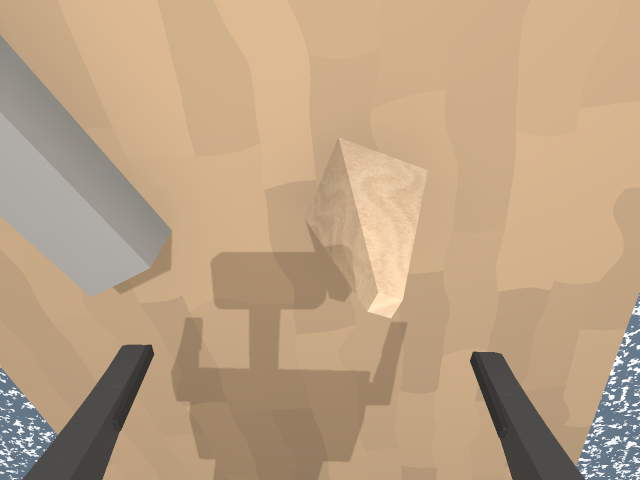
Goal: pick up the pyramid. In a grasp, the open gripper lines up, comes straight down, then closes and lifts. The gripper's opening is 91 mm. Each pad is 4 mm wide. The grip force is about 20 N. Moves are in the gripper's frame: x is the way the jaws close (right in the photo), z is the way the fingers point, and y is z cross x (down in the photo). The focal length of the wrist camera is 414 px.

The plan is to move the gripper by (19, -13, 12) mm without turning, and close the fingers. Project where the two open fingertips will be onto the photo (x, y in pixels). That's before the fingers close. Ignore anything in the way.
(223, 289) and (531, 296)

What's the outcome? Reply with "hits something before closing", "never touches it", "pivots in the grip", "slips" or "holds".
holds

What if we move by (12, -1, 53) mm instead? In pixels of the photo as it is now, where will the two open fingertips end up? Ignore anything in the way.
(228, 244) and (460, 250)

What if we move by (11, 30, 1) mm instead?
(205, 410) and (482, 416)

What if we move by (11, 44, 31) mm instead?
(228, 365) and (451, 370)
